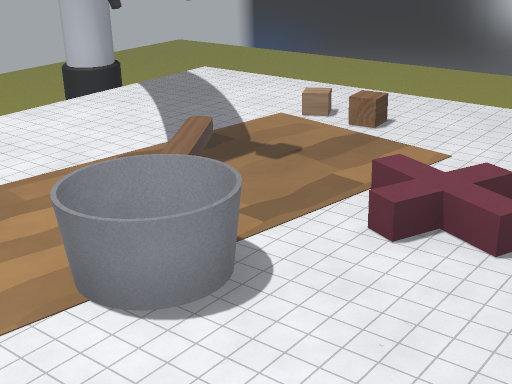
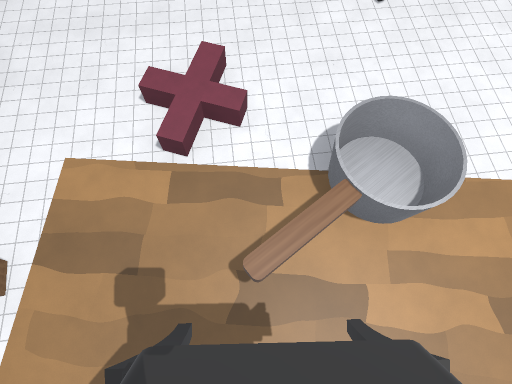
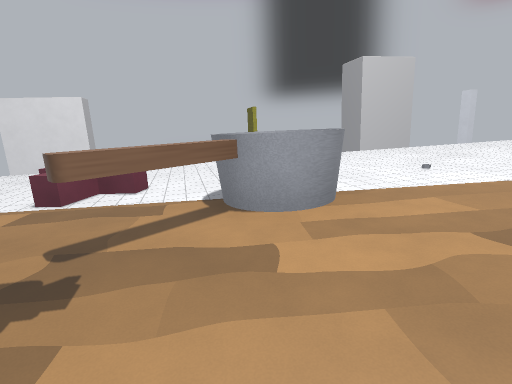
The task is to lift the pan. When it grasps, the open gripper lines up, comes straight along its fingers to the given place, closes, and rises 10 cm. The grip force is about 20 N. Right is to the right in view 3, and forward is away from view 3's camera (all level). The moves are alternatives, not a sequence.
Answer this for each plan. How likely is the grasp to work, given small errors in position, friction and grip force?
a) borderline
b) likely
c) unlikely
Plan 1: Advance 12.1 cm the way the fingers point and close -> c
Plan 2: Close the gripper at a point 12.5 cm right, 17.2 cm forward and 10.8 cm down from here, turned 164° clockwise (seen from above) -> c
